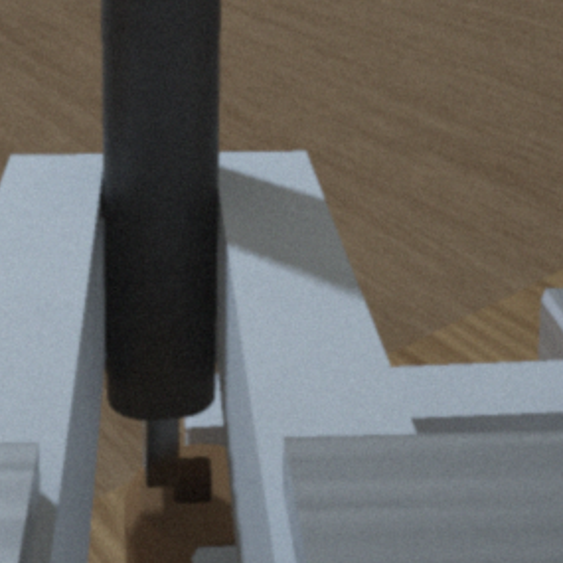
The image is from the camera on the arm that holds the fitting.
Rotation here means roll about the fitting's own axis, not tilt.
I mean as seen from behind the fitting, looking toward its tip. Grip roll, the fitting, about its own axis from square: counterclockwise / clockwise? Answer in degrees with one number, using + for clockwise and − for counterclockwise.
-5

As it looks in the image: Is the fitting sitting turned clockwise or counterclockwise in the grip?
Counterclockwise
